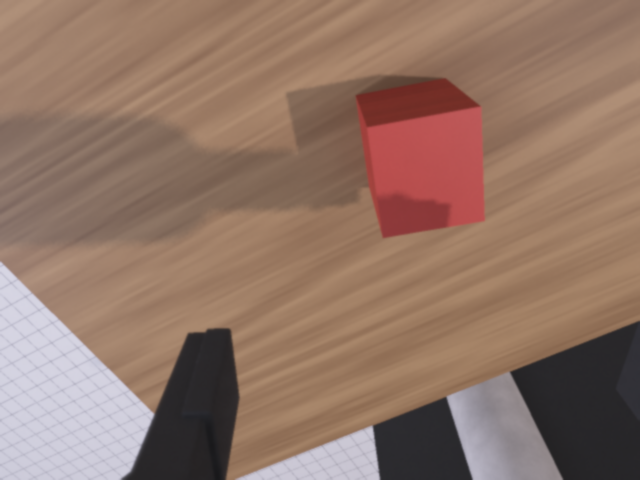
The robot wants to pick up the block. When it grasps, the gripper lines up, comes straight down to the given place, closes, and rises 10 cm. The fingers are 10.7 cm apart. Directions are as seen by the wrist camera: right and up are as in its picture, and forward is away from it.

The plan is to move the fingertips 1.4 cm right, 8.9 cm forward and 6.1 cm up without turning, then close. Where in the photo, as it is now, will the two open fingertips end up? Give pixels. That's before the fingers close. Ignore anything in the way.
(300, 179) and (536, 173)

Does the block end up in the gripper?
Yes.
